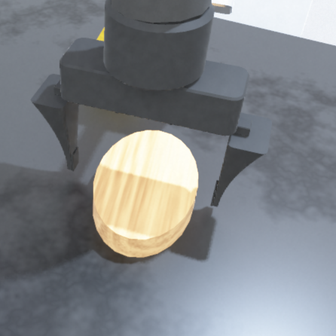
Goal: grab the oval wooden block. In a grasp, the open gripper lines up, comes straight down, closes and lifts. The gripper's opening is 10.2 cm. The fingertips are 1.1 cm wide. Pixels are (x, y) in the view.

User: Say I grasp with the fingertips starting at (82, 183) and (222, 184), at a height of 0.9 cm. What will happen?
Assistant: It's held firmly, and lifts cleanly.
